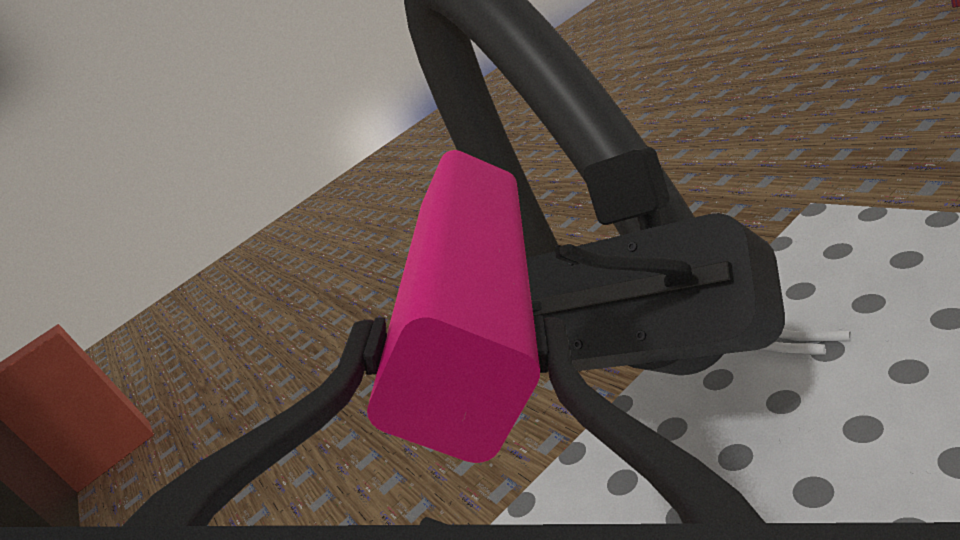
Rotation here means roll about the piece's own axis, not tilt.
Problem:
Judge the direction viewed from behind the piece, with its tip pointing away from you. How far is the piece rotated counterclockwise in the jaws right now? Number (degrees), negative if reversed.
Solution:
-25
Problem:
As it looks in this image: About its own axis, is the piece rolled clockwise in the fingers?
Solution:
yes
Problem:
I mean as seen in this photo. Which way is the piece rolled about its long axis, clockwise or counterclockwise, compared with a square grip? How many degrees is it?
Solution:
25 degrees clockwise
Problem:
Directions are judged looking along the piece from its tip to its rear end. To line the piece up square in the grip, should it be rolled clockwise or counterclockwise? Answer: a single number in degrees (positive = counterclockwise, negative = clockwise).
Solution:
-25
